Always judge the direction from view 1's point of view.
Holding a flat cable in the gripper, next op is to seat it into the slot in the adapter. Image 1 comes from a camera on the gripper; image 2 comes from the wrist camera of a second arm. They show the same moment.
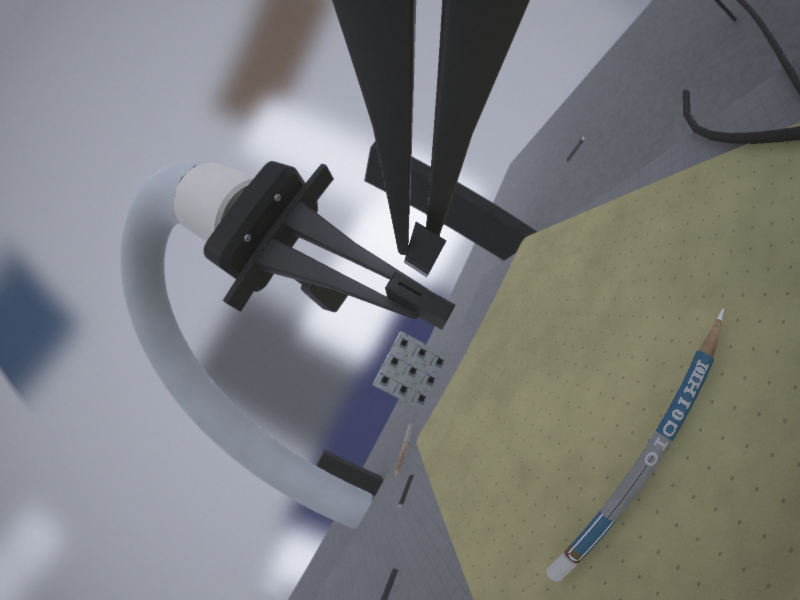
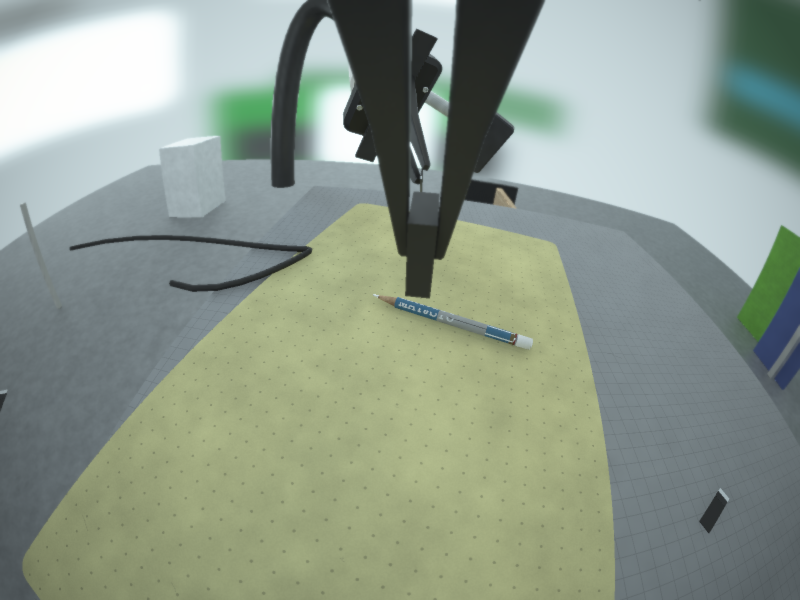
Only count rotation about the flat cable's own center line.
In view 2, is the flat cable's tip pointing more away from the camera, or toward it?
Toward
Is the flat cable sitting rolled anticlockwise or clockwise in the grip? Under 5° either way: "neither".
Clockwise
